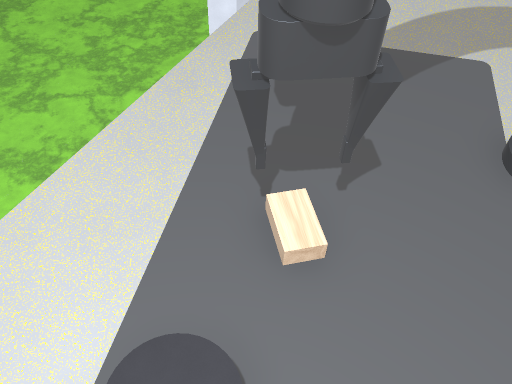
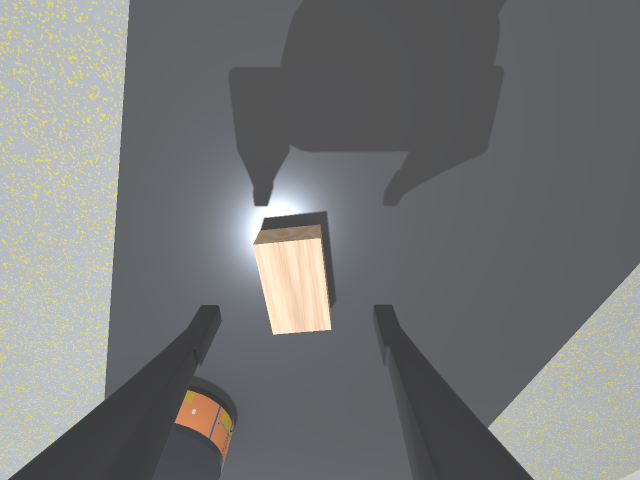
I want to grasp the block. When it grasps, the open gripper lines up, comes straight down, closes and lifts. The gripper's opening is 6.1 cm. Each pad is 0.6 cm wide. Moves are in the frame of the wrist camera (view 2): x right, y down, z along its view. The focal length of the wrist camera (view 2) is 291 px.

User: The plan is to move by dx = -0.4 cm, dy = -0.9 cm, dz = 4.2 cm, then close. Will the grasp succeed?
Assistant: No.

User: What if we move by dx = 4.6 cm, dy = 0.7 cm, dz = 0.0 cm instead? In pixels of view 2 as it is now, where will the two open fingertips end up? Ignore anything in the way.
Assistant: (336, 331) and (488, 331)

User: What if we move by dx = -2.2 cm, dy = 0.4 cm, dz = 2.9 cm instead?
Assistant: (195, 307) and (317, 306)

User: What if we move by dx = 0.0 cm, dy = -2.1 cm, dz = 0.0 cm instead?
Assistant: (220, 261) and (372, 260)

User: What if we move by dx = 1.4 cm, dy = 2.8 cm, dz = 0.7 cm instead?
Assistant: (259, 375) and (402, 375)
